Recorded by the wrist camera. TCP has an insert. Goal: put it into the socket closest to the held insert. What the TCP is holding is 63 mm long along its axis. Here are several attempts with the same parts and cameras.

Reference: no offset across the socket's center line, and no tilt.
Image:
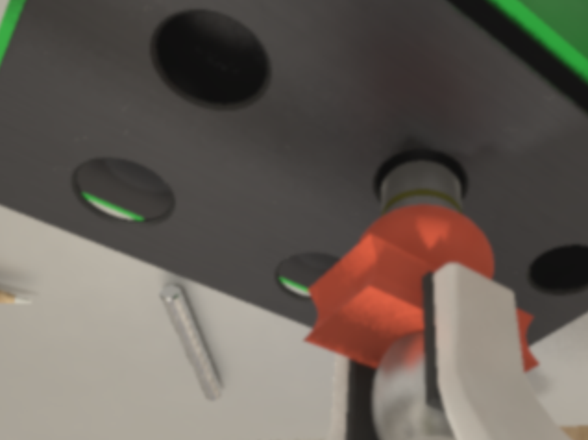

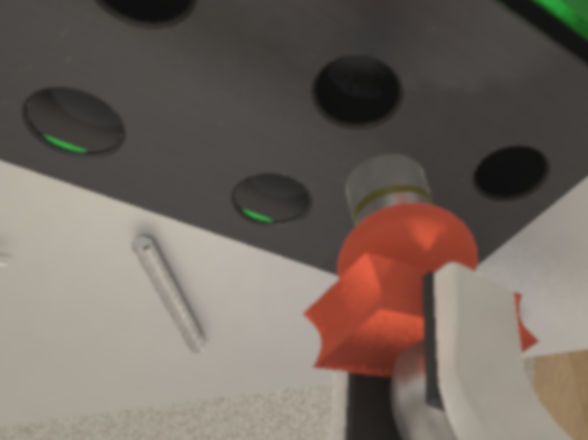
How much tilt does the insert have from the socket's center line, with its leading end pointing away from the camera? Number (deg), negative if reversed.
-4.2
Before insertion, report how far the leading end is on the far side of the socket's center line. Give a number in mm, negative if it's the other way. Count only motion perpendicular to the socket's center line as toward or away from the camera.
+3
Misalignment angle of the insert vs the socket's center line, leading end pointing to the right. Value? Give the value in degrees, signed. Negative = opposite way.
-8.4
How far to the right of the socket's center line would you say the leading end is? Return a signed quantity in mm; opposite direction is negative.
+4
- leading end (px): (384, 180)

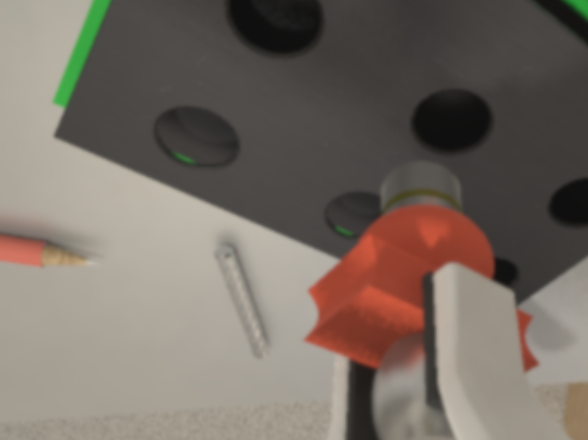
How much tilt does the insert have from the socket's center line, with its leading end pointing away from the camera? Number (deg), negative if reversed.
0.0
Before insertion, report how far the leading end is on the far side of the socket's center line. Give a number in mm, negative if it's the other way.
-7
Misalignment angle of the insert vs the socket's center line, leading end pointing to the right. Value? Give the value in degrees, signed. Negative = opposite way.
0.0
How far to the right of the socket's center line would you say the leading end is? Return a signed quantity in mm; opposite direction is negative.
-8
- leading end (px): (420, 189)

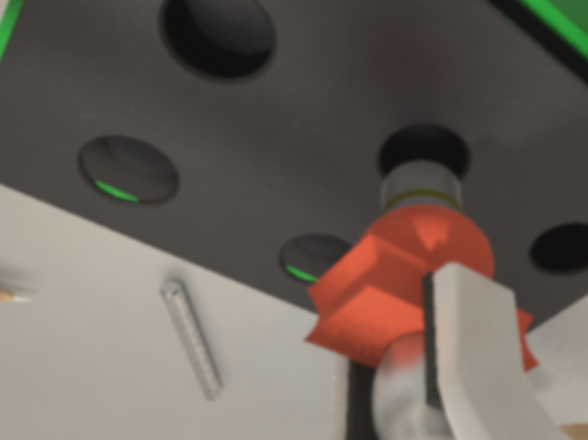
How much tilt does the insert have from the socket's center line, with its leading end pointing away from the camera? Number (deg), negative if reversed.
-1.5
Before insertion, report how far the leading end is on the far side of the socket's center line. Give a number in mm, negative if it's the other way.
+2
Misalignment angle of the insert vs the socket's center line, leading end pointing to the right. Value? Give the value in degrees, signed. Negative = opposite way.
+1.0
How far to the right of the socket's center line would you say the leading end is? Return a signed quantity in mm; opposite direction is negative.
-1
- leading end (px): (420, 189)

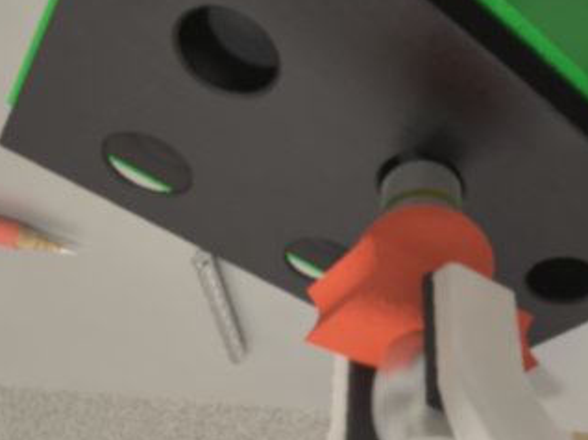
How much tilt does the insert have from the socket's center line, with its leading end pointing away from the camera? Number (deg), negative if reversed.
+2.2
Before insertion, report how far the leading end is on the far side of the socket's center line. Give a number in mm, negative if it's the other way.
-5
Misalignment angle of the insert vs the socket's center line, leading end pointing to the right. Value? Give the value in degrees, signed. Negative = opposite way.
-7.8
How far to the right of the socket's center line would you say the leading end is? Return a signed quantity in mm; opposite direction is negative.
0
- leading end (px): (420, 189)

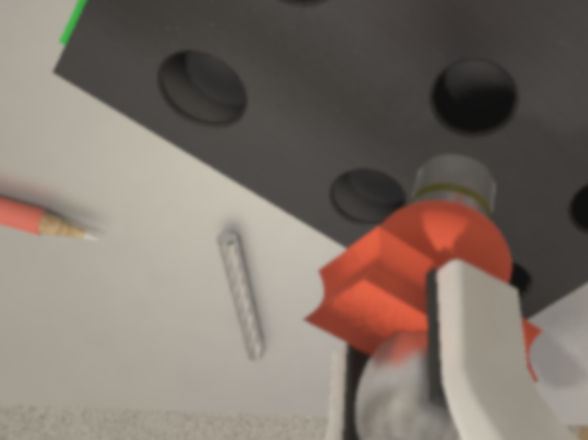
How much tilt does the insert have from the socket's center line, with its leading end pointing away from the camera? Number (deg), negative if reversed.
-7.2
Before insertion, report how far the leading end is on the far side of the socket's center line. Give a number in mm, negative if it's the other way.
+4
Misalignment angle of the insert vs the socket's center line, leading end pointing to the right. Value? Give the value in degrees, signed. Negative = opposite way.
+5.8
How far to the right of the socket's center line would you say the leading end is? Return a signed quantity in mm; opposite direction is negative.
-3
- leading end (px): (456, 181)

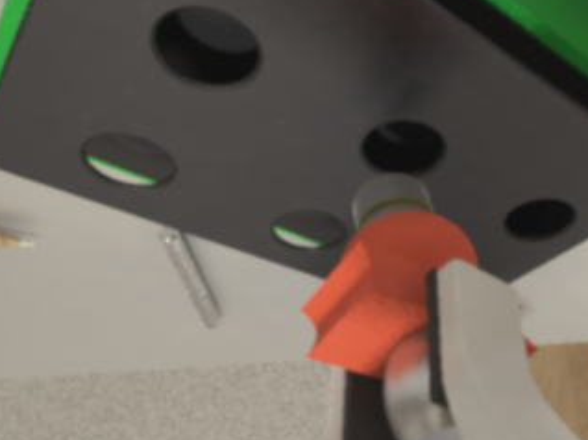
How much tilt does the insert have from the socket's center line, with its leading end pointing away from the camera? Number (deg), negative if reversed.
+12.0
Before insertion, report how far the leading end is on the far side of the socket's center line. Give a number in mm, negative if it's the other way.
-4
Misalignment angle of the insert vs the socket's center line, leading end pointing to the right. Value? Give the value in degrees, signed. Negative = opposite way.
-8.4
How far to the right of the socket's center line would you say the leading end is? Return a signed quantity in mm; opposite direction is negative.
-3
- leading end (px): (390, 202)
